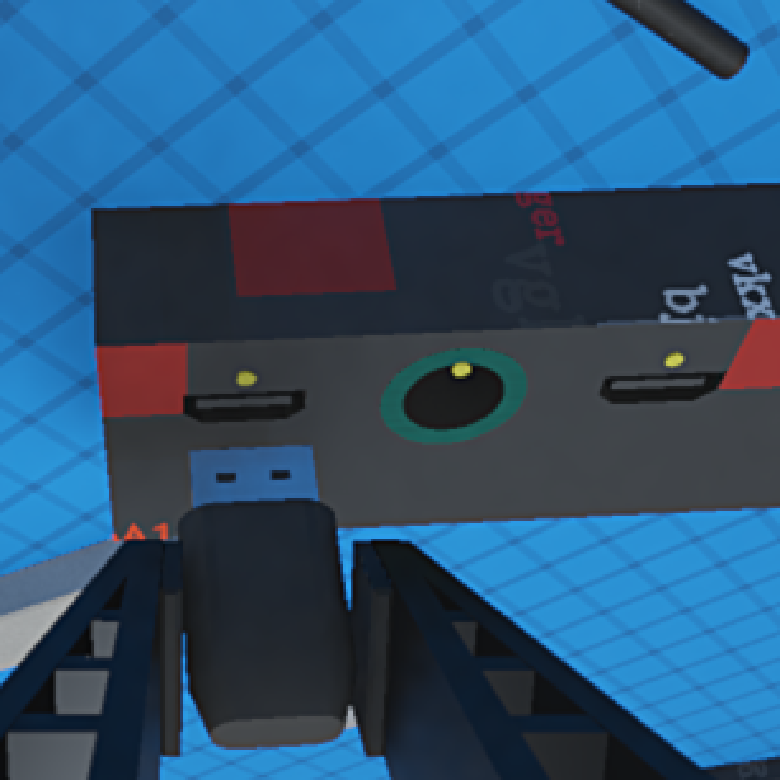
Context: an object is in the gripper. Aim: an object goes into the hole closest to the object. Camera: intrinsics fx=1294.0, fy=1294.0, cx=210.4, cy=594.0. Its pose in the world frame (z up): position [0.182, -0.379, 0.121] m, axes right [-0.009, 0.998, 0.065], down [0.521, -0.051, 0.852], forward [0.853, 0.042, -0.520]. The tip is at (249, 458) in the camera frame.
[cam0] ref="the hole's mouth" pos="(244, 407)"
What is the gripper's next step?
It's lined up and straight, so push it straight in.
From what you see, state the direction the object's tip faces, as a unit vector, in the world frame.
[0.00, 0.00, -1.00]
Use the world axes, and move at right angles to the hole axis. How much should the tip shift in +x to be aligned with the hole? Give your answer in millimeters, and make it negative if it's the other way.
-0.3
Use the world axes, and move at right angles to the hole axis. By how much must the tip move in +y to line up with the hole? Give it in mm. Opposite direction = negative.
0.0
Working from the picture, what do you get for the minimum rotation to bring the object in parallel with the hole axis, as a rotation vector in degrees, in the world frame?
[0, 0, 0]
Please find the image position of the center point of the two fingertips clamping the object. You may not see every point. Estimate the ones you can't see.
(266, 615)
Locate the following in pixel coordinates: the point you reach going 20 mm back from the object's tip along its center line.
(264, 605)
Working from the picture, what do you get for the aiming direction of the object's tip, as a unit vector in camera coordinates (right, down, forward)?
[-0.07, -0.85, 0.52]
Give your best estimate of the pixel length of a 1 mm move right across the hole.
8.4
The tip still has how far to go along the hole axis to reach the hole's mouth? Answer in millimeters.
7.4 mm
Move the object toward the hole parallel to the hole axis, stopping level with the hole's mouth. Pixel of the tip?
(244, 408)
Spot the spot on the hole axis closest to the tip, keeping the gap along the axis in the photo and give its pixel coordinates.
(249, 456)
